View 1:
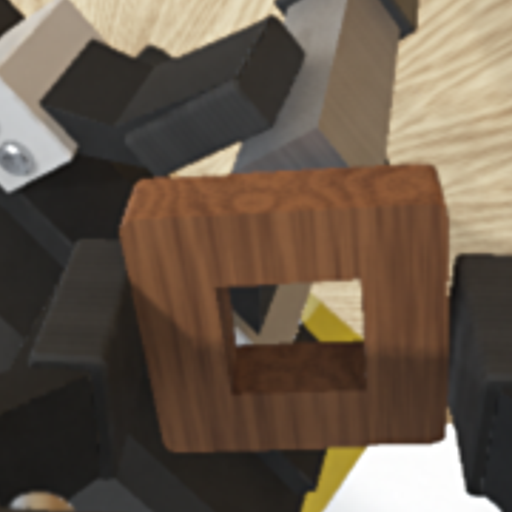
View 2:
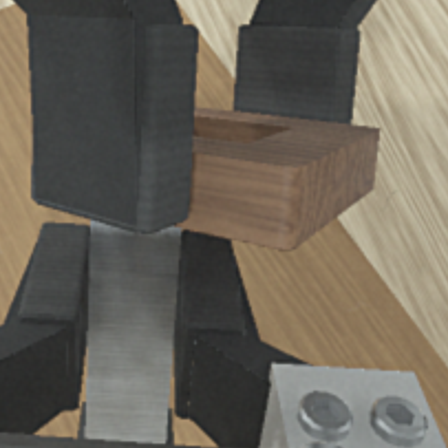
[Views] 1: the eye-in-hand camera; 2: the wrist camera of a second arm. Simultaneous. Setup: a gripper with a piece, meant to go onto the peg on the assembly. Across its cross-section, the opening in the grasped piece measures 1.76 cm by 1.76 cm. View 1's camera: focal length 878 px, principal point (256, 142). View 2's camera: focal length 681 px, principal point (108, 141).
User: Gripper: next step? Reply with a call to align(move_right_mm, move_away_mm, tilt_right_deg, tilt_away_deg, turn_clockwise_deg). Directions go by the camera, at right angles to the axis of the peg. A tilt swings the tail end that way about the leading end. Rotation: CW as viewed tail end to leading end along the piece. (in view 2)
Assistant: align(-11.3, 8.1, 1, -9, -31)
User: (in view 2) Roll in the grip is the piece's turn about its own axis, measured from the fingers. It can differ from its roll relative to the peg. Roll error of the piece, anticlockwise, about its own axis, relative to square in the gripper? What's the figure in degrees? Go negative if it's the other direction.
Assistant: 6
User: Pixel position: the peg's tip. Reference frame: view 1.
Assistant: (304, 189)
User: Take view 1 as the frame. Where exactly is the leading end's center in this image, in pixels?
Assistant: (294, 292)
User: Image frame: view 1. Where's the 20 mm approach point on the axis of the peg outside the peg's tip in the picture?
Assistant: (280, 298)
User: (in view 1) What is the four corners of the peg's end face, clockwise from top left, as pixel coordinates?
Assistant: (229, 173), (317, 127), (381, 206), (293, 246)
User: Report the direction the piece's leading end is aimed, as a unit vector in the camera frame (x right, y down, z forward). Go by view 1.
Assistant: [0.06, -0.48, 0.88]
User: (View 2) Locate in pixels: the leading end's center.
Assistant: (210, 191)
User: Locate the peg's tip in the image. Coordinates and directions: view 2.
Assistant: (137, 192)
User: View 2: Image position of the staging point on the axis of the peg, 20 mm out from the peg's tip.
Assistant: (143, 72)
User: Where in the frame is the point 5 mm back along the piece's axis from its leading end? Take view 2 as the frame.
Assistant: (212, 158)
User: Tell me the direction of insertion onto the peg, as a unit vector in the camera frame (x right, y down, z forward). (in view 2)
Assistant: [-0.03, 0.94, 0.34]
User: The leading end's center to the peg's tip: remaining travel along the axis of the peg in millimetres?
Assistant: 5 mm
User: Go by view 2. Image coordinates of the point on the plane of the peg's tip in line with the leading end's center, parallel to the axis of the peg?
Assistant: (208, 219)
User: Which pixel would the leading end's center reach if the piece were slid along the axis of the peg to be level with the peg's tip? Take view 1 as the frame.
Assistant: (299, 269)
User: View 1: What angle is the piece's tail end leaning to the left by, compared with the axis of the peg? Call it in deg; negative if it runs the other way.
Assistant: -6
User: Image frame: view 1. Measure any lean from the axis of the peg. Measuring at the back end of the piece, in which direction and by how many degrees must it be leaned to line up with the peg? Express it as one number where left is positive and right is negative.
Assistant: +6°
